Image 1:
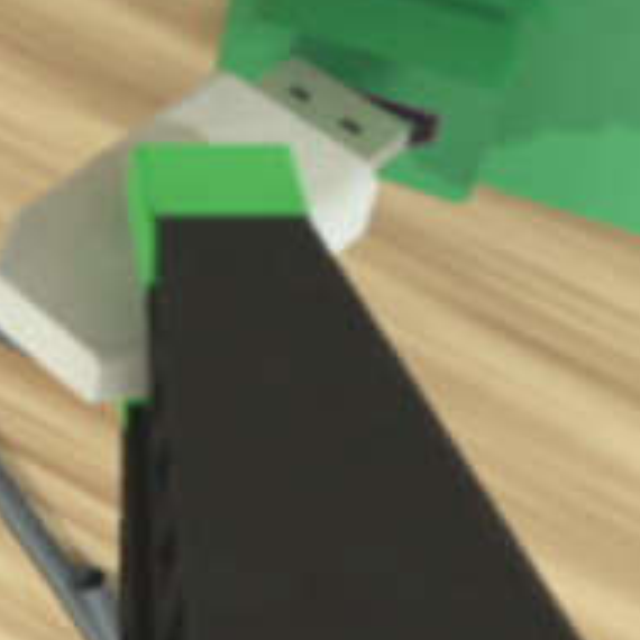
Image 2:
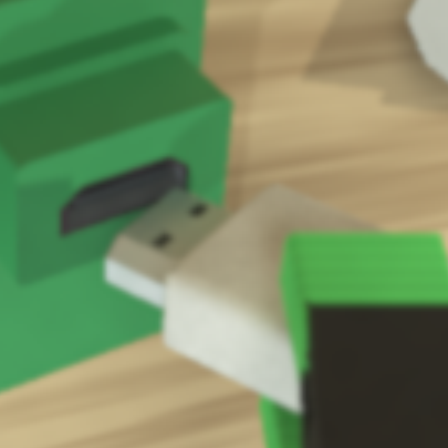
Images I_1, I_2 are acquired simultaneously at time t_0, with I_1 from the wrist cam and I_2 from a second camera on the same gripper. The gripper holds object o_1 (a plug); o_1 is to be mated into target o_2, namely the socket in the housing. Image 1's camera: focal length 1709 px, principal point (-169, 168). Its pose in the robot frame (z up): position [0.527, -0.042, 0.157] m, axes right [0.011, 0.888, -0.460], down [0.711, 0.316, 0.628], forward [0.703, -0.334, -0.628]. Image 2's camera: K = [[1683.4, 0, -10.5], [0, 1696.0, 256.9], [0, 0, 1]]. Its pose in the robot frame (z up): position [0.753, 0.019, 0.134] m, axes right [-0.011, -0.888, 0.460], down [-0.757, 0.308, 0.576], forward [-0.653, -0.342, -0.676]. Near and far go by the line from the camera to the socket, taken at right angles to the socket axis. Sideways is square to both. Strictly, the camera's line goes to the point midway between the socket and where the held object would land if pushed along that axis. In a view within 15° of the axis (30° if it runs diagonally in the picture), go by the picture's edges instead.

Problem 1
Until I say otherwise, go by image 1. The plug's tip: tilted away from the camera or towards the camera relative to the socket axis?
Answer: Towards
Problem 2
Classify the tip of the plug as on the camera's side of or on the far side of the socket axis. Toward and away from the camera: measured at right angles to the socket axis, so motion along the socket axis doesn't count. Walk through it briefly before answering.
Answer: Image 1: tip at (348, 105), socket at (359, 113)
Image 2: tip at (145, 227), socket at (125, 192)
Let g be the gap along the axis, d the offset away from image 1's camera, and s the offset to the right in image 1
s ≈ -1.3 mm
In image 1 it looks -0.3 mm out along the axis: 0.66 g + 0.75 d = -0.3
In image 2 it looks 4.0 mm out along the axis: 0.75 g - 0.5 d - 0.43 s = 4.0
Solving: g = 2.7 mm, d = -2.8 mm
Final answer: Camera's side
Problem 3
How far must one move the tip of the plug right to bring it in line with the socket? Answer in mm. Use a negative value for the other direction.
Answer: 1.3
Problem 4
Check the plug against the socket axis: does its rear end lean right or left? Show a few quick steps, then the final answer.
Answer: Tip at (348, 105)
30 mm back along its center line: (141, 260)
If it were straight, that would be at (256, 311)
The difference has a component of 127.7 px left
At about 11.39 px/mm, that's 127.7 / 11.39 = 11.2 mm
Its rear end leans asin(11.2 / 30) = 22° that way, so its tip points right
Final answer: Left
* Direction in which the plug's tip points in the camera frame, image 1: [0.76, -0.49, 0.42]
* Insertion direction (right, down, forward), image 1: [0.46, -0.63, 0.63]
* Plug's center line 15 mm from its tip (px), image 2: (270, 285)
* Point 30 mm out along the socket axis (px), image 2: (296, 377)
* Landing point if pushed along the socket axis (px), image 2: (132, 212)
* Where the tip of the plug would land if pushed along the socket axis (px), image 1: (356, 89)
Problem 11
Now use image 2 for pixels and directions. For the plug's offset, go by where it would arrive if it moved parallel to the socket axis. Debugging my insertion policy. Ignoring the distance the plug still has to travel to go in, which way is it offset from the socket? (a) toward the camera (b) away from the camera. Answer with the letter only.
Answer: b
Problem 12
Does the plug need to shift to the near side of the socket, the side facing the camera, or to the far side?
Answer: near
